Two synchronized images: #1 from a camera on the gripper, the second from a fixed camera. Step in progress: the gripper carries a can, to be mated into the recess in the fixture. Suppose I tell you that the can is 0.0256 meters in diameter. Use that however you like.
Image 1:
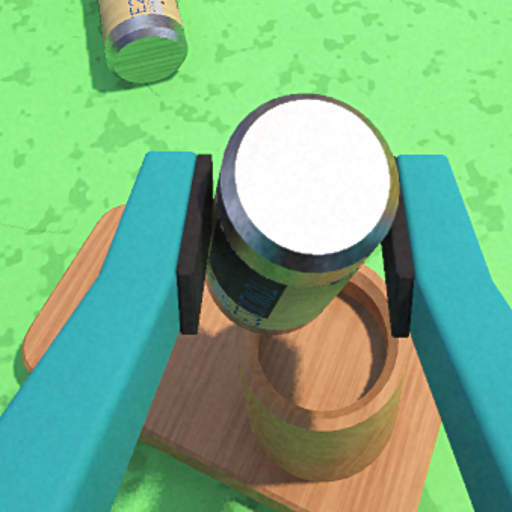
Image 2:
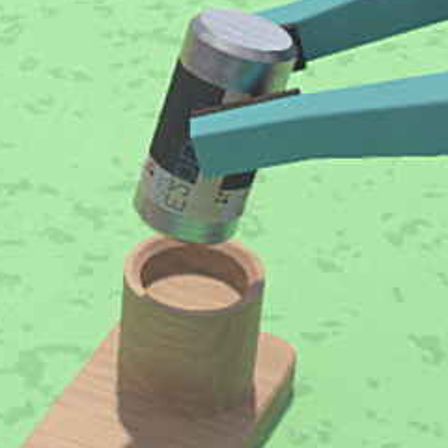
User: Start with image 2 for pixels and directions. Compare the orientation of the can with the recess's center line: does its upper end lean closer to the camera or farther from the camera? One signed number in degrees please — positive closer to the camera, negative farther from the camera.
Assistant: -10

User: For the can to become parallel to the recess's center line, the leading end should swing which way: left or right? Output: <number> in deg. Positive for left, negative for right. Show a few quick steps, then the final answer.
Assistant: Leading end at (182, 222)
50 mm back along its center line: (244, 33)
If it were straight, that would be at (198, 42)
The difference has a component of 45.7 px right
At about 4.46 px/mm, that's 45.7 / 4.46 = 10.2 mm
Its upper end leans asin(10.2 / 50) = 12° that way, so its leading end points left
Answer: -12

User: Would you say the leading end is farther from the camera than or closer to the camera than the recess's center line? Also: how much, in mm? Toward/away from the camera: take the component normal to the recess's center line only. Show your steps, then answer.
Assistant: Image 2: leading end at (182, 222), recess at (194, 271)
Image 1: leading end at (270, 262), recess at (321, 334)
Let g be the gap along the axis, d the offset away from image 2's camera, and s the offset to the right in image 2
s ≈ -4.1 mm
In image 2 it looks 11.2 mm out along the axis: 0.8 g + 0.6 d = 11.2
In image 1 it looks -9.7 mm across the axis (right is positive): 1.0 d - 0.03 s = -9.7
Solving: g = 21.4 mm, d = -9.8 mm
Answer: 9.8 mm closer

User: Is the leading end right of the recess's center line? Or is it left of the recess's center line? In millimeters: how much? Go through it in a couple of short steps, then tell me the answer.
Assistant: Leading end at (182, 222), recess at (194, 271)
Gap along the axis ≈ 21.5 mm
Pushed straight in, it lands at (175, 294)
Its miss has a component of 16.9 px left
Scale that way ≈ 4.11 px/mm
Offset = 16.9 / 4.11 = 4.1 mm
Answer: 4.1 mm left
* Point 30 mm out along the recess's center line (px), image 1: (321, 265)
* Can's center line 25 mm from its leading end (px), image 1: (288, 225)
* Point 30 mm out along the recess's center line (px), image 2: (204, 171)
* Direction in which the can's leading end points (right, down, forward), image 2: [-0.24, 0.85, 0.48]
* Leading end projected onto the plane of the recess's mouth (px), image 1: (274, 311)
